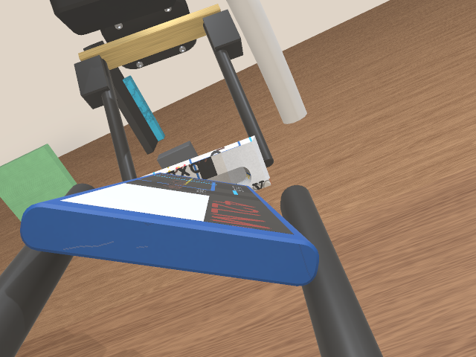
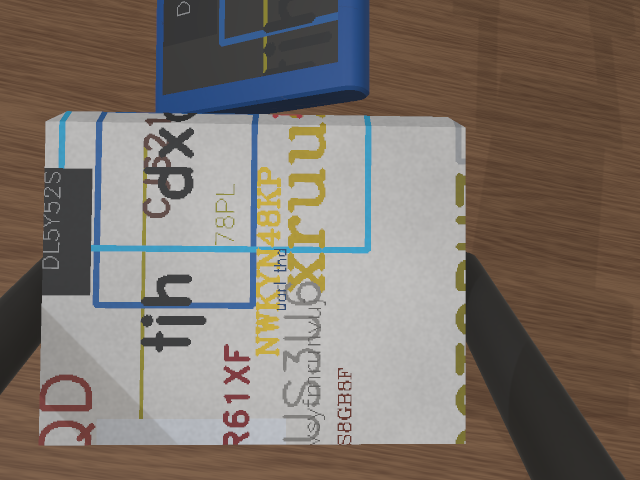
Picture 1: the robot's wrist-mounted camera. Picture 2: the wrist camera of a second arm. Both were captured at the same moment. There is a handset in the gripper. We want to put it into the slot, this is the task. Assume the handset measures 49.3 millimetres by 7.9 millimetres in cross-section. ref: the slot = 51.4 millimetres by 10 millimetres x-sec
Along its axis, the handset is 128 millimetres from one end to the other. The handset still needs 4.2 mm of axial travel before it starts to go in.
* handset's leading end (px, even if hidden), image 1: (203, 187)
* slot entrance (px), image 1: (203, 191)
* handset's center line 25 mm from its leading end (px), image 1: (200, 191)
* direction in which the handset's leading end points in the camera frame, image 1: [-0.05, -0.05, 1.00]
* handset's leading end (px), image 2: (253, 110)
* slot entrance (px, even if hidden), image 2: (259, 133)
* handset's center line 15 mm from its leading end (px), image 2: (253, 37)
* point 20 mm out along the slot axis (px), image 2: (260, 37)
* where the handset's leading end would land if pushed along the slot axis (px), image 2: (253, 131)
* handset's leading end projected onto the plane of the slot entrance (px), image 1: (203, 186)
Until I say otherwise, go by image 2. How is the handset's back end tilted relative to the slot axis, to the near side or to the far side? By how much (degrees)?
0 deg
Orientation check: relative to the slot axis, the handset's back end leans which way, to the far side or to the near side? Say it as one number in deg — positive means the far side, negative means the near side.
0
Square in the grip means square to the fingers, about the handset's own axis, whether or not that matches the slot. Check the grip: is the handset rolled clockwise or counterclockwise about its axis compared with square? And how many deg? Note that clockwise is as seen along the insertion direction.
8 deg clockwise
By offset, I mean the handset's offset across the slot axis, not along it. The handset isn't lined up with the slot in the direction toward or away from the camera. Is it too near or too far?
Too near
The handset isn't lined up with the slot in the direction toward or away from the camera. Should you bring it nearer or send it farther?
Farther
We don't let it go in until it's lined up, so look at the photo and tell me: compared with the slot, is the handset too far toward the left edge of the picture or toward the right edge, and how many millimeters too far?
Toward the left edge, 1.2 mm
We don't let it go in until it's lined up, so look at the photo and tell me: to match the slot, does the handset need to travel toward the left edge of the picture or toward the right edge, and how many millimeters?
Toward the right edge, 1.2 mm
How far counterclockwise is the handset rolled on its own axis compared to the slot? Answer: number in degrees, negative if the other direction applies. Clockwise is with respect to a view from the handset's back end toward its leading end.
-29
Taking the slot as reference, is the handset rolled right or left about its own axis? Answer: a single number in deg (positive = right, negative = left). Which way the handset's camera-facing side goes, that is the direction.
-29
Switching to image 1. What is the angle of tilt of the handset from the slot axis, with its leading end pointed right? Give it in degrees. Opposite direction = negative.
0
